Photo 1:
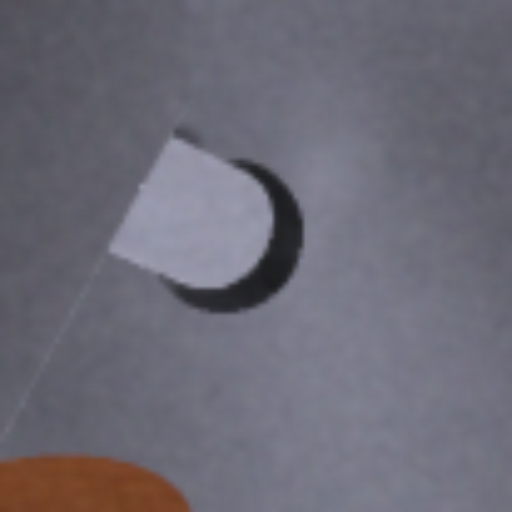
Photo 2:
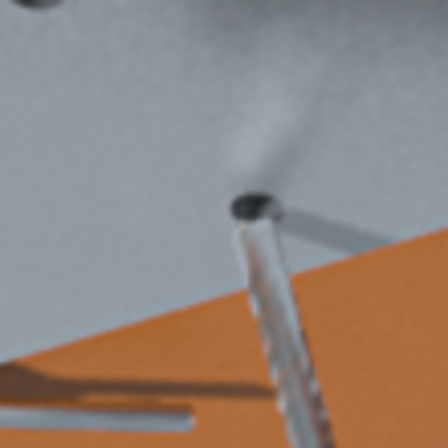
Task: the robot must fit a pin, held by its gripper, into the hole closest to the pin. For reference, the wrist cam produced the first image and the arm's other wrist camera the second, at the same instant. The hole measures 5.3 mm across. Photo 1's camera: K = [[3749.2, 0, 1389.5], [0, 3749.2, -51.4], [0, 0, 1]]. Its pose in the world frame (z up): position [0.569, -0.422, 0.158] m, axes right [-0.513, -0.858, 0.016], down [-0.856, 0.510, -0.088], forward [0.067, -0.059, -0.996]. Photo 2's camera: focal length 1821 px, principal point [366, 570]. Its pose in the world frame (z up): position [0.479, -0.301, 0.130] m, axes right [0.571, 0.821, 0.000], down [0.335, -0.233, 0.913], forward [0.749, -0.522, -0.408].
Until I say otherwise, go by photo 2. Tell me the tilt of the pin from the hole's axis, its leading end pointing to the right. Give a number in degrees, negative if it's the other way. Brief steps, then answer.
Leading end at [252, 226]
20 mm back along its center line: [307, 425]
If it were straight, that would be at [247, 413]
The difference has a component of 61.5 px to the right
At about 11.07 px/mm, that's 61.5 / 11.07 = 5.6 mm
Its rear end leans asin(5.6 / 20) = 16° that way, so its leading end points to the left
=> -16
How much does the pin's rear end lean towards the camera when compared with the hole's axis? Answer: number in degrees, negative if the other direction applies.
-12
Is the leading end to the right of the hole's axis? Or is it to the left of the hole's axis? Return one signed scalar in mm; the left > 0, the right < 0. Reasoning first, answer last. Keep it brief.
Leading end at [252, 226], hole at [257, 209]
Gap along the axis ≈ 1.8 mm
Pushed straight in, it lands at [253, 210]
Its miss has a component of 4.1 px to the left
Scale that way ≈ 10.65 px/mm
Offset = 4.1 / 10.65 = 0.4 mm
=> +0.4
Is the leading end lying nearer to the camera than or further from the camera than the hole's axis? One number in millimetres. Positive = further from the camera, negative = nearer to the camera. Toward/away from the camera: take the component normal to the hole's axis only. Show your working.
Photo 2: leading end at [252, 226], hole at [257, 209]
Photo 1: leading end at [222, 231], hole at [225, 235]
Let g be the gap along the axis, d the offset away from photo 2's camera, and s the offset to the right in photo 2
s ≈ -0.4 mm
In photo 2 it looks 1.6 mm out along the axis: 0.82 g + 0.58 d = 1.6
In photo 1 it looks -0.1 mm across the axis (down is positive): -0.99 d - 0.1 s = -0.1
Solving: g = 1.9 mm, d = 0.1 mm
=> +0.1
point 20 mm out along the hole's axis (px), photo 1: [21, 227]
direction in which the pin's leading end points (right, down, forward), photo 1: [0.23, 0.31, 0.92]
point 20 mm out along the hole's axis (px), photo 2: [252, 395]
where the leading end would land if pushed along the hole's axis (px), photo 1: [237, 232]
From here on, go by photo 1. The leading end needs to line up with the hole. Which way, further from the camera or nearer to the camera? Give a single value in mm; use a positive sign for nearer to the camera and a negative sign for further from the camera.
-0.4
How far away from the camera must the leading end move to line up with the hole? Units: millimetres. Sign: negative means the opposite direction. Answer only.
+0.4
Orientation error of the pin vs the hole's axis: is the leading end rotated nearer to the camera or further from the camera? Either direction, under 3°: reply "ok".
nearer
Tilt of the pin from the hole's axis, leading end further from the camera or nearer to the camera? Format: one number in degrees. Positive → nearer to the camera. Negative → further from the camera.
+15
